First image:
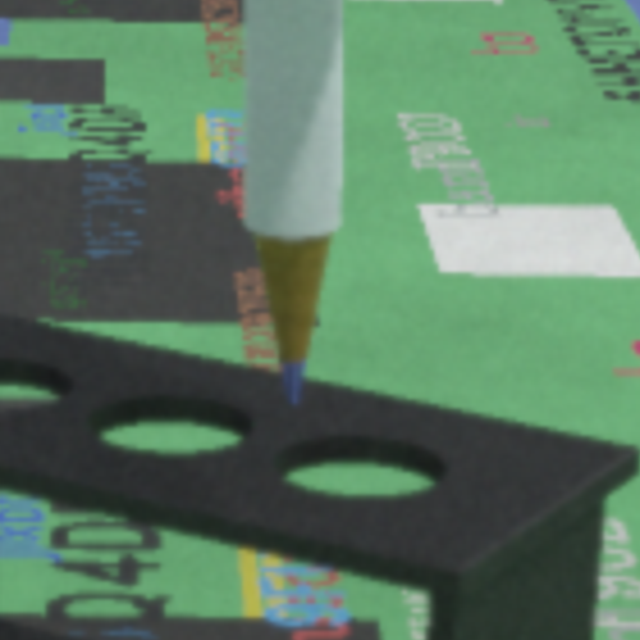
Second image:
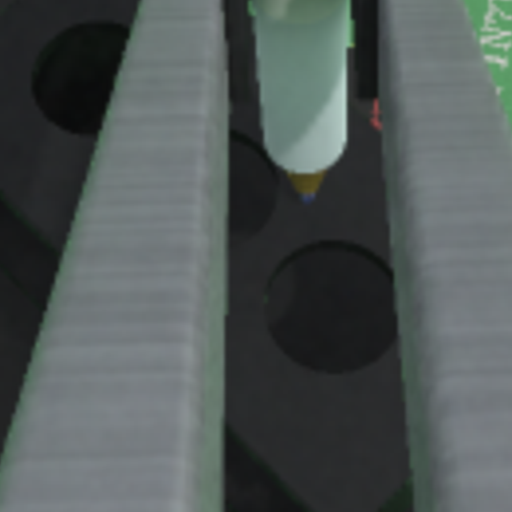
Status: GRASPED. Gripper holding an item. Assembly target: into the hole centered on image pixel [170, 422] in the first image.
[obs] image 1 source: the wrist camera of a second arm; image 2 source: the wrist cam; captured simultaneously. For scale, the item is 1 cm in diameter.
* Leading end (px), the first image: (293, 402)
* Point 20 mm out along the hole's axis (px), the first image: (175, 241)
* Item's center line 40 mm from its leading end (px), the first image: (293, 30)
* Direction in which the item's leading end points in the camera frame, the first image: [0.01, 0.90, 0.44]
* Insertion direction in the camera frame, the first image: [-0.03, 0.90, 0.43]
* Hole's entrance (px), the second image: (211, 187)
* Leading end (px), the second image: (307, 199)
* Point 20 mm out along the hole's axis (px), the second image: (207, 120)
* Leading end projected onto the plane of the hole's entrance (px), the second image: (306, 207)
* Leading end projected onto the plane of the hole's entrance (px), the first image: (292, 424)
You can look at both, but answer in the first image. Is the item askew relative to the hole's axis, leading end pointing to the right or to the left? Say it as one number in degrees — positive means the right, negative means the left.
2
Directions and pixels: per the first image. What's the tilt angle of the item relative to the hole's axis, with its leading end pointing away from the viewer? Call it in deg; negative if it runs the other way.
1
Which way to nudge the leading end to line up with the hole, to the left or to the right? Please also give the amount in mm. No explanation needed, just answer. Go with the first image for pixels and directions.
Left, 13.0 mm
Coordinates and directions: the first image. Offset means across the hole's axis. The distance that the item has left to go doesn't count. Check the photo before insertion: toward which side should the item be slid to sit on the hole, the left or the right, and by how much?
The left, 13.0 mm
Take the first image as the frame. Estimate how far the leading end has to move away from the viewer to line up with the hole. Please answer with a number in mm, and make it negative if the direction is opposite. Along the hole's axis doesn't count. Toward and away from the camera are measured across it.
-0.8
